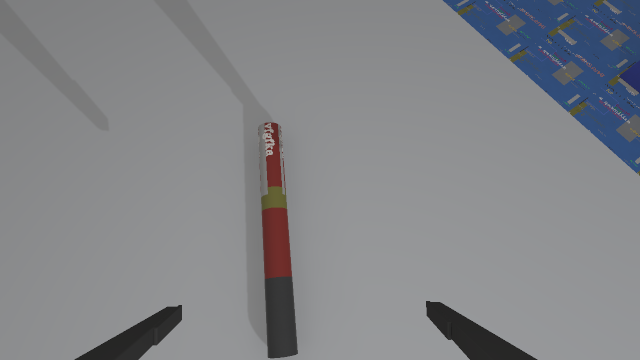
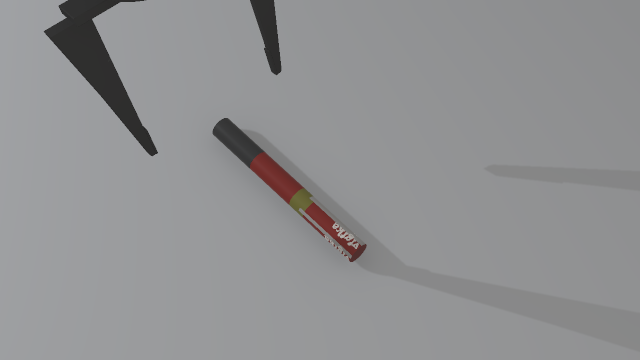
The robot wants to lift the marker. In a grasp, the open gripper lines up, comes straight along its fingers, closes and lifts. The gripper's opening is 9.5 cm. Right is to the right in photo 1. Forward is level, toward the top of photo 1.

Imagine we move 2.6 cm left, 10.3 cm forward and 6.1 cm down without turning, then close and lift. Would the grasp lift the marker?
Yes.

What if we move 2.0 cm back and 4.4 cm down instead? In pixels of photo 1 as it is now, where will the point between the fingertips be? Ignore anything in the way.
[306, 352]

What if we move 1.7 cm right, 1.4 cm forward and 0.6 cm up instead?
[349, 271]

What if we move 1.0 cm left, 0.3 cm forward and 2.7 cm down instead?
[285, 301]
